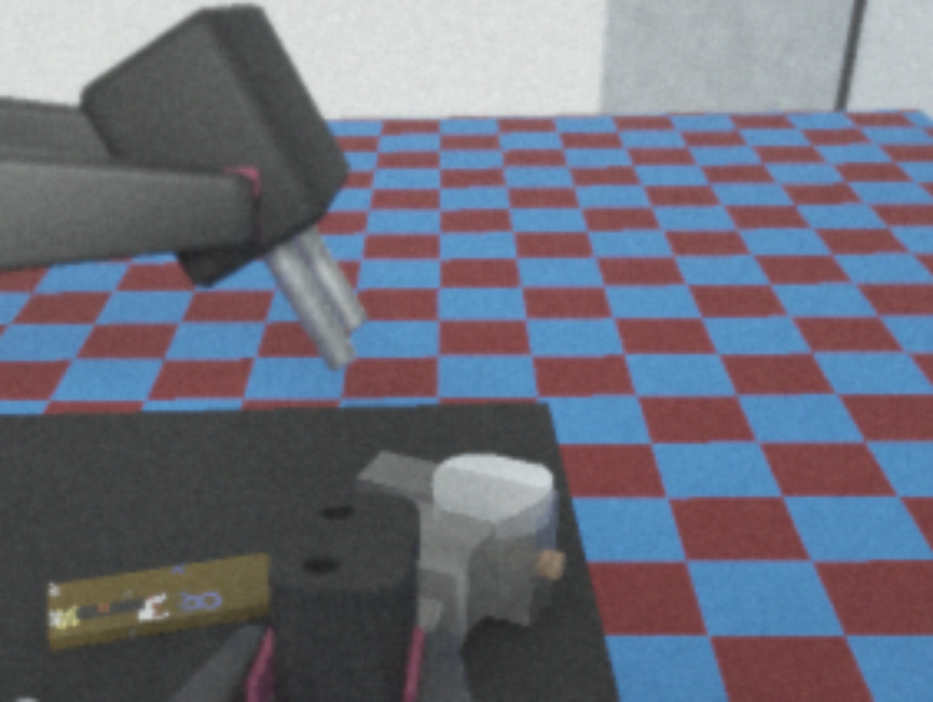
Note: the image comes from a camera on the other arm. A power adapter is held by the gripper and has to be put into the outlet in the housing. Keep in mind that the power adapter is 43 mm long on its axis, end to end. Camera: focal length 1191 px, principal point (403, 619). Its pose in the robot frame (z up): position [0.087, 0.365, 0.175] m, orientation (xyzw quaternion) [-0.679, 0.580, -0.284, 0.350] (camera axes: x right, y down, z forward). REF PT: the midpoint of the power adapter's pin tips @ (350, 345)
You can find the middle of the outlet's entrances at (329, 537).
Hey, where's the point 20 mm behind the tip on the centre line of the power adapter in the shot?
(273, 213)
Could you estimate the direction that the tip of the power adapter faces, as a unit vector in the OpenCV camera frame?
[0.49, 0.78, 0.39]
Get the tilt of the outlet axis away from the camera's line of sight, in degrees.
67°
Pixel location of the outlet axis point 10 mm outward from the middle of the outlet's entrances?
(327, 472)
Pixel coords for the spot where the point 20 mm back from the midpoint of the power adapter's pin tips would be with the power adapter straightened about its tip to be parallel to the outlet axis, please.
(347, 193)
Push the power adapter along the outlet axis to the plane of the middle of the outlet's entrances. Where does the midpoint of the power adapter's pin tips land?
(354, 520)
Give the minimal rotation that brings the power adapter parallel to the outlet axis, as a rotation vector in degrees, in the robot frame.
[29, 4, -5]
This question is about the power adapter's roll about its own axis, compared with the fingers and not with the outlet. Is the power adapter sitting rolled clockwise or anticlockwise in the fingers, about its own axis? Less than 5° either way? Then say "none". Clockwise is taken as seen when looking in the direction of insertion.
none
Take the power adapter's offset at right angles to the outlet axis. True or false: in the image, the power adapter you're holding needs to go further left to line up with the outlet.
True
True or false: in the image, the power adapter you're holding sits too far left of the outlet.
False
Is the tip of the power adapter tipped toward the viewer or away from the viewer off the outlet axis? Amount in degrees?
toward, 2°
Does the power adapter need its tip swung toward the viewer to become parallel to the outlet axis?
no
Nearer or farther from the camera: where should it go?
nearer
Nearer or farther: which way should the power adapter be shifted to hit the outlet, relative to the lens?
Nearer
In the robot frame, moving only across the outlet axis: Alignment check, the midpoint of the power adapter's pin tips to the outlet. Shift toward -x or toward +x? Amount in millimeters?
-x, 6.9 mm
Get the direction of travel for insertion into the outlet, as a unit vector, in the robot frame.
[-0.16, -0.01, -0.99]
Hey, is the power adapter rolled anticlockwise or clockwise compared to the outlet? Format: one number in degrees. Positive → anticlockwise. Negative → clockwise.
1
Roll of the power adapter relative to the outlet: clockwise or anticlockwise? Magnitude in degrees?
anticlockwise, 1°
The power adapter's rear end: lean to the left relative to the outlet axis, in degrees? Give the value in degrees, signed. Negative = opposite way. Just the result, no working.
29
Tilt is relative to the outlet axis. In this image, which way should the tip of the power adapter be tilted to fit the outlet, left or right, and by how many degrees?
Left, 29 degrees
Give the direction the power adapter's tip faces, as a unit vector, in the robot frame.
[-0.07, -0.49, -0.87]
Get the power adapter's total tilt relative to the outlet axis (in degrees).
30°
